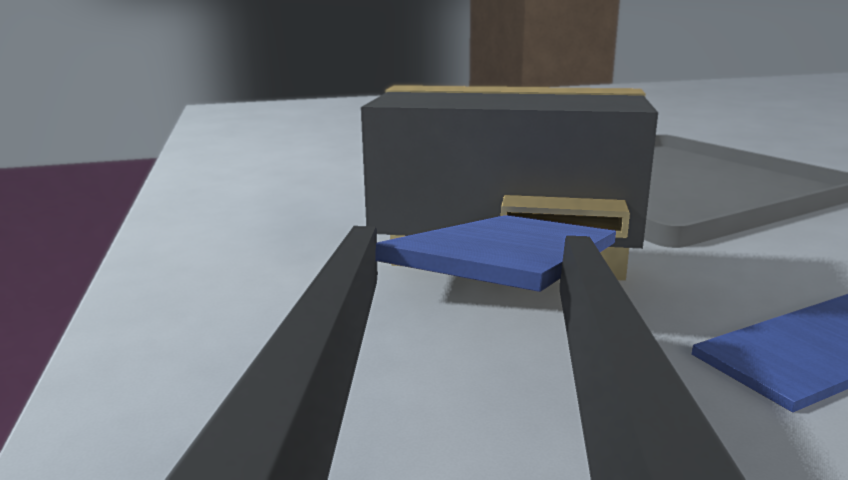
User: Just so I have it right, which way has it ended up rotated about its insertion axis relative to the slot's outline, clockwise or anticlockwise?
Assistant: Clockwise

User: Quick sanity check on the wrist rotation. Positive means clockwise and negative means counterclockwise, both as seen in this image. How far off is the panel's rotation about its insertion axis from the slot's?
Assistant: 2°

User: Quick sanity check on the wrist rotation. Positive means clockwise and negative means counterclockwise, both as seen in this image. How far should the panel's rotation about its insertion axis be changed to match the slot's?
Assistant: -2°

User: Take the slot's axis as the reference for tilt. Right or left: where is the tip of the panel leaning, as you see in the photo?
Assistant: right

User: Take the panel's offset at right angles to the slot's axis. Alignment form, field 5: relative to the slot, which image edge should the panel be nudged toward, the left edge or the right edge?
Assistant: Right edge

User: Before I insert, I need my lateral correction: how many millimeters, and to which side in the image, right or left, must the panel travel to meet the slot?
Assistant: 1.8 mm, right

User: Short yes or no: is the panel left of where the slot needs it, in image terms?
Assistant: Yes

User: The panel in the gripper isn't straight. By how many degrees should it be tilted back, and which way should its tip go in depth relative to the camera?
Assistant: 15°, tip toward the camera

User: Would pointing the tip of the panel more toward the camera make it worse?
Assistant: No
